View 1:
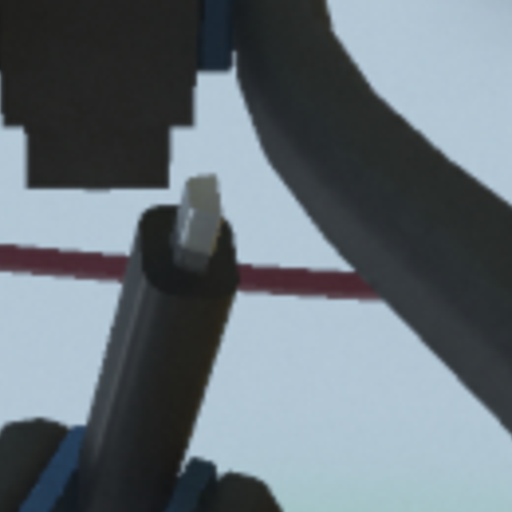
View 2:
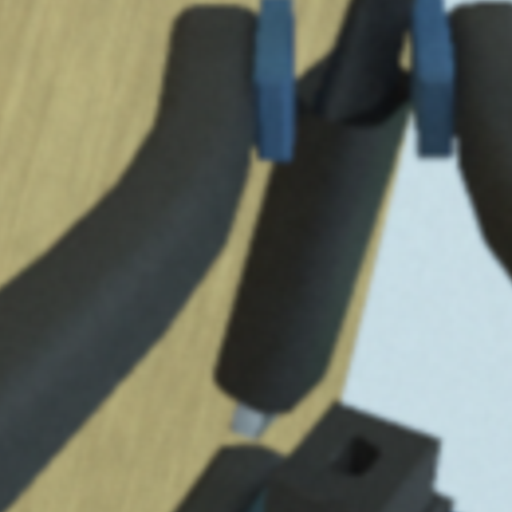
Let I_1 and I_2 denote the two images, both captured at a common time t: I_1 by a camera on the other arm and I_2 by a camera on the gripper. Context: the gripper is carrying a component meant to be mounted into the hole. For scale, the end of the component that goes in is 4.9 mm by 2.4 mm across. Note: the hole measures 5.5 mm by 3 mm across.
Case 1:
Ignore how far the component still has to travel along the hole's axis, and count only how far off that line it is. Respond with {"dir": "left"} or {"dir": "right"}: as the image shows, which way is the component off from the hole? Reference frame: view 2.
{"dir": "left"}
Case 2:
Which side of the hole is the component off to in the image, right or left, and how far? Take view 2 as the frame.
Left, 9 mm
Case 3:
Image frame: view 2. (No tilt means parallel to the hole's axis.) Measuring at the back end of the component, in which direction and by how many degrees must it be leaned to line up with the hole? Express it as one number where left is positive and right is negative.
+9°
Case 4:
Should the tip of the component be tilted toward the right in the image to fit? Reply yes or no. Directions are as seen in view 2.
yes
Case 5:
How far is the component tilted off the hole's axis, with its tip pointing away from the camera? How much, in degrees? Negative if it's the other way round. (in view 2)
4
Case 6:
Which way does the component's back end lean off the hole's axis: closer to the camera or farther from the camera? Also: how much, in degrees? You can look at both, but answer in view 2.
Closer, 4°
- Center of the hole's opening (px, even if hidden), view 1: (97,135)
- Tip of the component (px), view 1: (204,194)
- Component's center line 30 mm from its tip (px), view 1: (131,451)
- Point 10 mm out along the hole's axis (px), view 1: (97,231)
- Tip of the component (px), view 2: (255,422)
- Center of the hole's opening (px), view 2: (356,456)
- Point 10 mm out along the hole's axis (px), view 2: (368,362)
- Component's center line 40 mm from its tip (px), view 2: (374,26)
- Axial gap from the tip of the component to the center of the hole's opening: 3 mm
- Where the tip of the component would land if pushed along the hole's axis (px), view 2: (252,447)
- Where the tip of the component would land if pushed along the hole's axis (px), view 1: (205,167)
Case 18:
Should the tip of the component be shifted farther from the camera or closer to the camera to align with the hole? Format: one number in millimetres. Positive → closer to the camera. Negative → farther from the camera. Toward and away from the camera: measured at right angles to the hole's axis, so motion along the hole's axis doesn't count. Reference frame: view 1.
-3
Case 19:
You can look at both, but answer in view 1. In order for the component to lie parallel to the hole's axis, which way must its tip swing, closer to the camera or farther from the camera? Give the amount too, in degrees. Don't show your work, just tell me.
Closer, 1°
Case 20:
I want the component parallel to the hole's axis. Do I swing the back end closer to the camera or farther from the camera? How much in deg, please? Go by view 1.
Farther, 1°
